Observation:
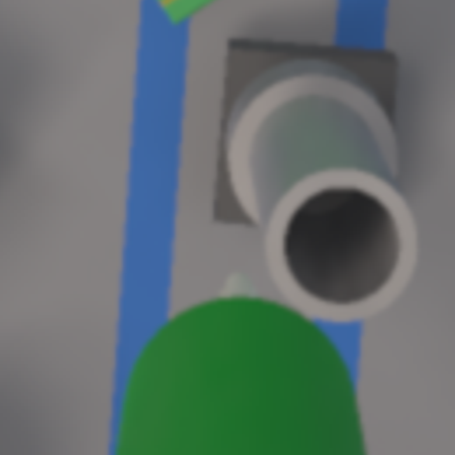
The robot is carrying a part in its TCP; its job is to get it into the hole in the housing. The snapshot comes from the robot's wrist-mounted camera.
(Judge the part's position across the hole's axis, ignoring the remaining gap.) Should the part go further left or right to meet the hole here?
right
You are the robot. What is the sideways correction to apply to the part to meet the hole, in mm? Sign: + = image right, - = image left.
+9.2 mm
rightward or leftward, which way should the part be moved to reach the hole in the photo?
rightward
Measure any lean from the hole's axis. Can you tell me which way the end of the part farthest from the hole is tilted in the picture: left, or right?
Left
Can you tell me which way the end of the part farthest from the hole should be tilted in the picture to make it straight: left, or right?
Right
